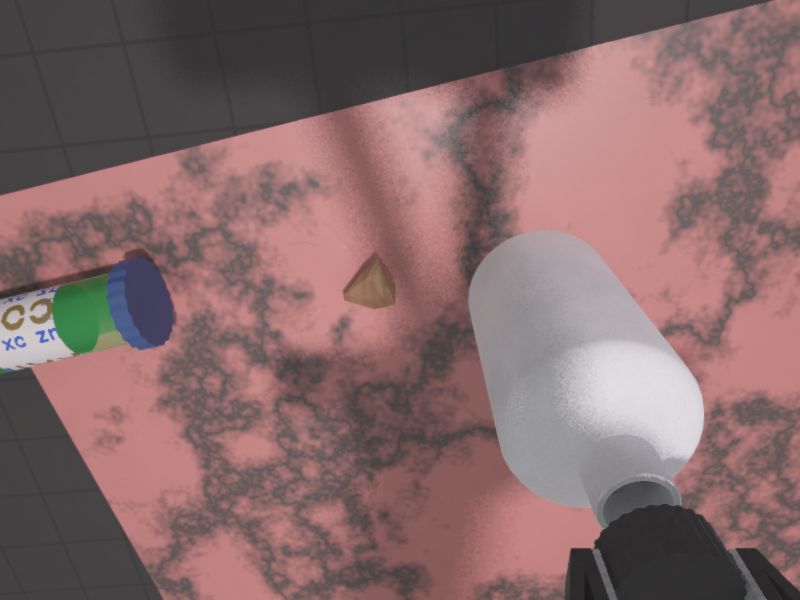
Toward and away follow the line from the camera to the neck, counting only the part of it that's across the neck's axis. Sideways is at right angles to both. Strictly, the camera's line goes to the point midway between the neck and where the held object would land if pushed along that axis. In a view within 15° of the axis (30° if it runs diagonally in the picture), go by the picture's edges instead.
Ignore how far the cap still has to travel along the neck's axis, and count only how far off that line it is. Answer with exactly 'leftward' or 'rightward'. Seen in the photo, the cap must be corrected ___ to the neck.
rightward

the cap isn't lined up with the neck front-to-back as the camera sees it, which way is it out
back, away from the camera
